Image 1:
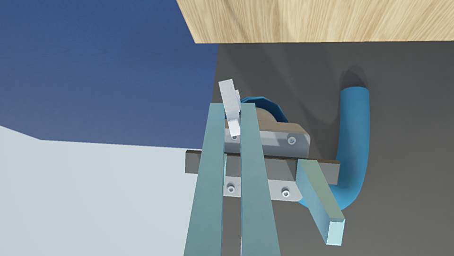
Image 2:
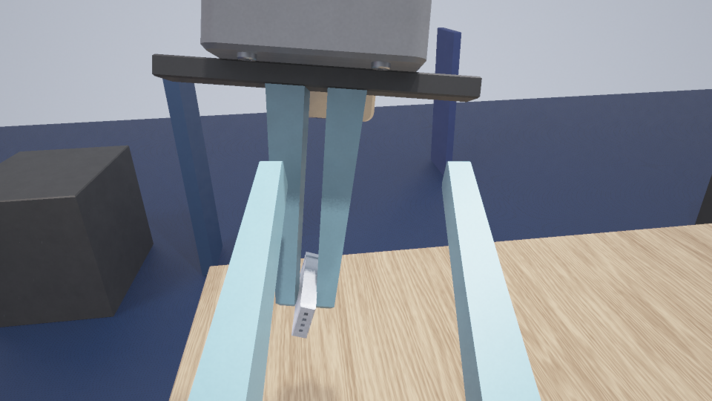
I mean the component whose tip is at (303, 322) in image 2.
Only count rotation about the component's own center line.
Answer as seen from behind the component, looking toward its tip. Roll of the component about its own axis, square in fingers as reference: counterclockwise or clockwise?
counterclockwise
